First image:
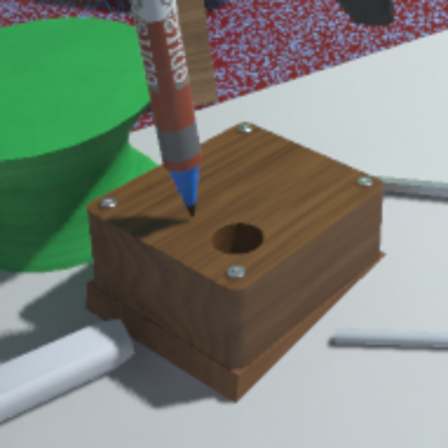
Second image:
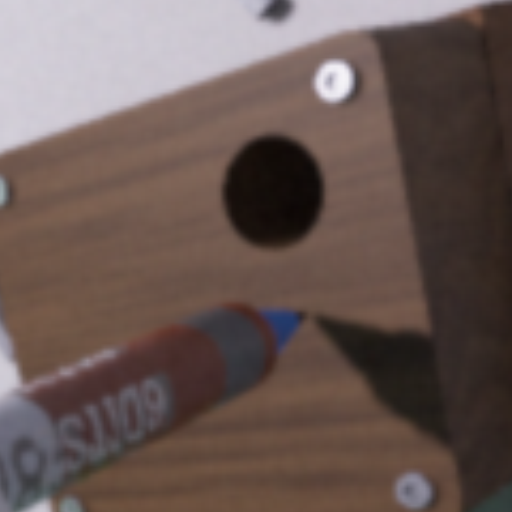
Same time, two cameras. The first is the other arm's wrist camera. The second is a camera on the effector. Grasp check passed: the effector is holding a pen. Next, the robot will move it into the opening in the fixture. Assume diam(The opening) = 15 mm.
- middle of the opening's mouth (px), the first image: [238, 238]
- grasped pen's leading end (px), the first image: [192, 215]
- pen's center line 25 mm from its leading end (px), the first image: [180, 147]
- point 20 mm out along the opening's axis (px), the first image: [236, 180]
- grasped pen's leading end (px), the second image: [302, 315]
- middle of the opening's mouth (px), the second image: [271, 193]
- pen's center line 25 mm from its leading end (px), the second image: [218, 355]
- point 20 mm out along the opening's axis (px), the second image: [184, 216]
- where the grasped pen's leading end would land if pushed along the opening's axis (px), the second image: [309, 312]
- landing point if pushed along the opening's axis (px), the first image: [192, 220]

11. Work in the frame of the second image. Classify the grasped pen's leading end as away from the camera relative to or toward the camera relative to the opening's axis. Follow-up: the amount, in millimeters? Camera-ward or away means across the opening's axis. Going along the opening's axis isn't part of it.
toward, 0.5 mm

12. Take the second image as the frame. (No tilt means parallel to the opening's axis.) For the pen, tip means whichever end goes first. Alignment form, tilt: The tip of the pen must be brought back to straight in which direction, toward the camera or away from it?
The tip must be brought back 7° toward the camera.

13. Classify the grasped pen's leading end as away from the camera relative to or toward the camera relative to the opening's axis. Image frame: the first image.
away

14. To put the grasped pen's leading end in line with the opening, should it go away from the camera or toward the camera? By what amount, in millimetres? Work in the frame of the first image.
toward, 10.5 mm
